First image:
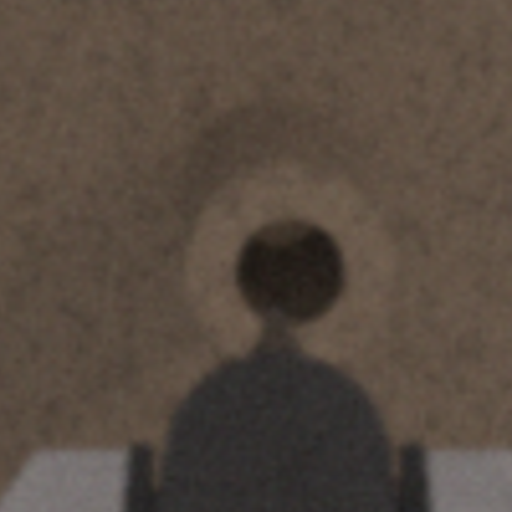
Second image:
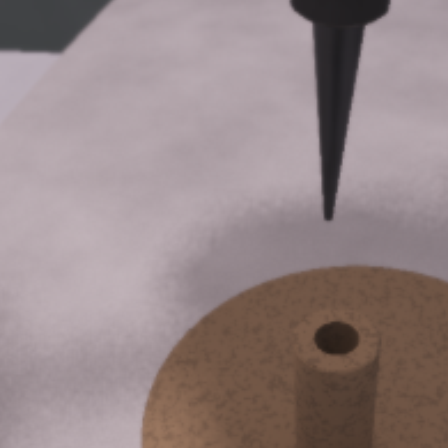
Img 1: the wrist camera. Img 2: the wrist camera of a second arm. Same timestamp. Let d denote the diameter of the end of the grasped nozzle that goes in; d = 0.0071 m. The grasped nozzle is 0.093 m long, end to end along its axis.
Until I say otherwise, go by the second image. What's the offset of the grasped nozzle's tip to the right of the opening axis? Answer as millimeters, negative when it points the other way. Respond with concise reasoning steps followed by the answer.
Tip at (328, 218), opening at (336, 338)
Gap along the axis ≈ 29.9 mm
Pushed straight in, it lands at (326, 348)
Its miss has a component of 10.3 px left
Scale that way ≈ 5.59 px/mm
Offset = 10.3 / 5.59 = 1.8 mm
=> -1.8
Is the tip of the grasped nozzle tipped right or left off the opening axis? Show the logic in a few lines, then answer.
Tip at (328, 218)
30 mm back along its center line: (337, 46)
If it were straight, that would be at (331, 43)
The difference has a component of 6.2 px right
At about 7.77 px/mm, that's 6.2 / 7.77 = 0.8 mm
Its back end leans asin(0.8 / 30) = 2° that way, so its tip points left
=> left
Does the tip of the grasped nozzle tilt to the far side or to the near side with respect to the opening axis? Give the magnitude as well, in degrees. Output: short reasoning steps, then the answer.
If it were straight, the grasped nozzle would be seen about 51° from end-on
It's seen about 49° from end-on
Its back end leans 51 - 49 = 2° to the near side, so its tip points to the far side
=> 2° to the far side
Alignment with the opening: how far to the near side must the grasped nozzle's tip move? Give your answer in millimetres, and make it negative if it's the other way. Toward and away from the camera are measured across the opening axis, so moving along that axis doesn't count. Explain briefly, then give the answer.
Tip at (328, 218), opening at (336, 338)
Gap along the axis ≈ 29.9 mm
Pushed straight in, it lands at (326, 348)
Its miss has a component of 10.4 px to the near side
Scale that way ≈ 4.14 px/mm
Offset = 10.4 / 4.14 = 2.5 mm
=> -2.5
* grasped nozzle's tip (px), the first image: (277, 318)
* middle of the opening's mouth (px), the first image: (290, 272)
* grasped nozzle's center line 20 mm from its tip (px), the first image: (277, 390)
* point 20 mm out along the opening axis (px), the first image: (300, 325)
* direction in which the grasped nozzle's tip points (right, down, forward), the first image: [0.00, -0.21, 0.98]
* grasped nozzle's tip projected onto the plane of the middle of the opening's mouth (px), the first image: (264, 240)
